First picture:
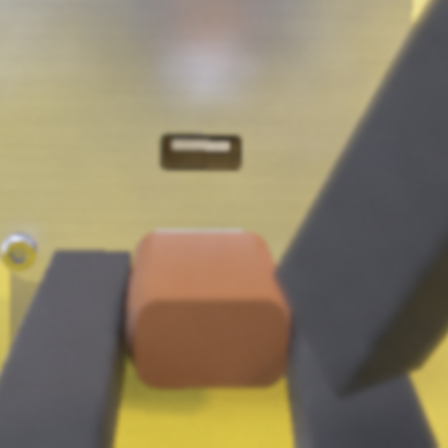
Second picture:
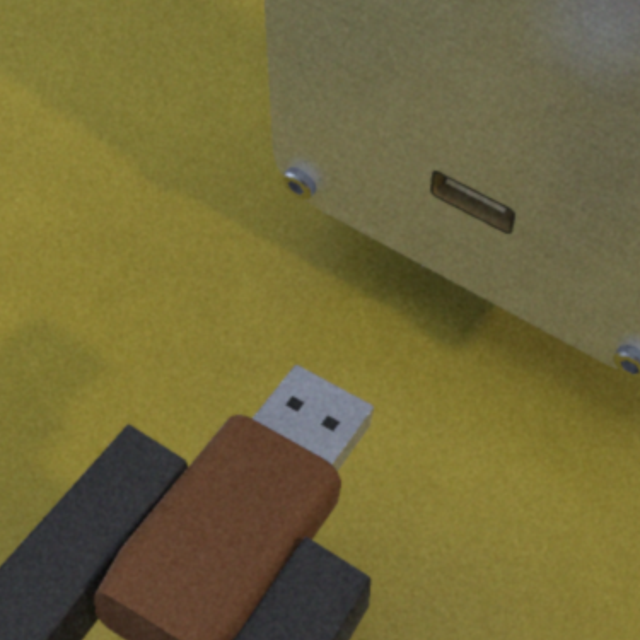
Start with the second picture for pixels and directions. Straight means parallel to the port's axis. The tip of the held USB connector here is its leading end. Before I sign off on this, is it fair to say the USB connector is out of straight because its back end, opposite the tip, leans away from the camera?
No

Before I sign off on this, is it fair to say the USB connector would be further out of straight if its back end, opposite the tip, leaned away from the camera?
No
